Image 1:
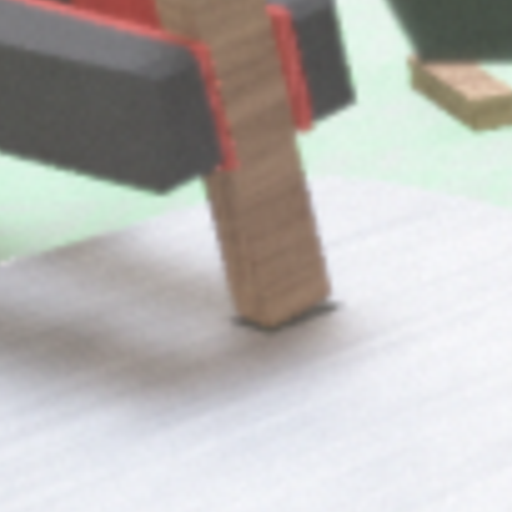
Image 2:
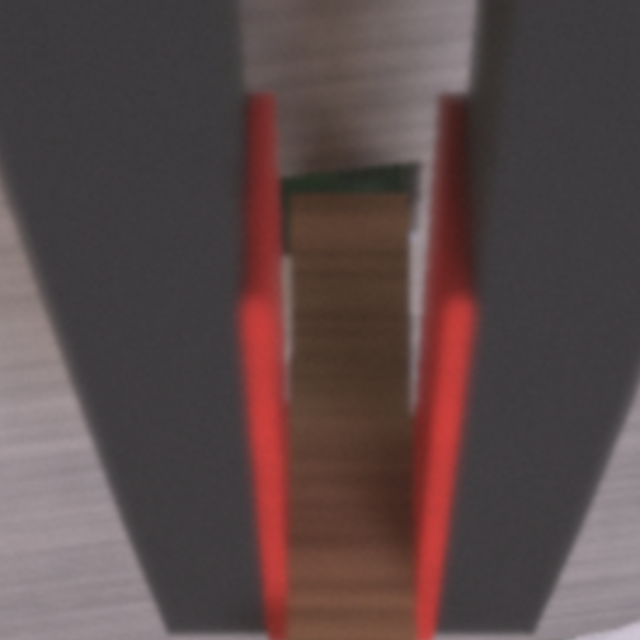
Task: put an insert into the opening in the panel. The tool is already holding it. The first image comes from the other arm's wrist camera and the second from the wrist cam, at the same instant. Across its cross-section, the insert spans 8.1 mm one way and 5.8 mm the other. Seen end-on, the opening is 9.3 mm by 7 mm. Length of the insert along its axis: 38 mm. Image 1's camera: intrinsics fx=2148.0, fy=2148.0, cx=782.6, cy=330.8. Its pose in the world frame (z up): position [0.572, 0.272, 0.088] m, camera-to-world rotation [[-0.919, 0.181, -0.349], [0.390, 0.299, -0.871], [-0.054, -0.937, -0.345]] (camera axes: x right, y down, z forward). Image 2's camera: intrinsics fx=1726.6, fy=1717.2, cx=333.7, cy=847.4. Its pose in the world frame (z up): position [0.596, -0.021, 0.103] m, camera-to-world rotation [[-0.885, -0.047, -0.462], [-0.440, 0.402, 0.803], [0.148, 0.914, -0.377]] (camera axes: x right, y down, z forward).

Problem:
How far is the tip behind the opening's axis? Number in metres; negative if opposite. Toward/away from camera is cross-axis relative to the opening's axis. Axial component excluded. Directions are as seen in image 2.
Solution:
0.0001
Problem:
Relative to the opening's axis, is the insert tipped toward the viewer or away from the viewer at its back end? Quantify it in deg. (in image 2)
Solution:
Away, 2 deg
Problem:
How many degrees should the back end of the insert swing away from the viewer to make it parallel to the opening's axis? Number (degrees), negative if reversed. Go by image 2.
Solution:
-2
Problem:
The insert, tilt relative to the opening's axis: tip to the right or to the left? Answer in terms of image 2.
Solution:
Right
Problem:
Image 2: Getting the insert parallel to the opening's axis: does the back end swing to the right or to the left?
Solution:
Right
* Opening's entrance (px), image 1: (286, 312)
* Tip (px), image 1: (285, 305)
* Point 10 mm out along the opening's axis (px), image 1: (273, 220)
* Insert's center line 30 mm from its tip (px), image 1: (218, 32)
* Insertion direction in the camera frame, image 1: [0.05, 0.94, 0.35]
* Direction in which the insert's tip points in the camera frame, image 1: [0.10, 0.87, 0.48]
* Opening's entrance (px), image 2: (349, 209)
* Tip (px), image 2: (349, 220)
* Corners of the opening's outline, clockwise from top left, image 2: (283, 180), (416, 165), (412, 236), (286, 251)
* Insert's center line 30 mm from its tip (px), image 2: (351, 600)
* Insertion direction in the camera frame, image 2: [-0.15, -0.91, 0.38]
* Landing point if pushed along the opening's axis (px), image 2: (347, 210)
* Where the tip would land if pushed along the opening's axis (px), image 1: (286, 313)
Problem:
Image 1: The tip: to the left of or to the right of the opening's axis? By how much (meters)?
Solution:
Left, 0.0001 m
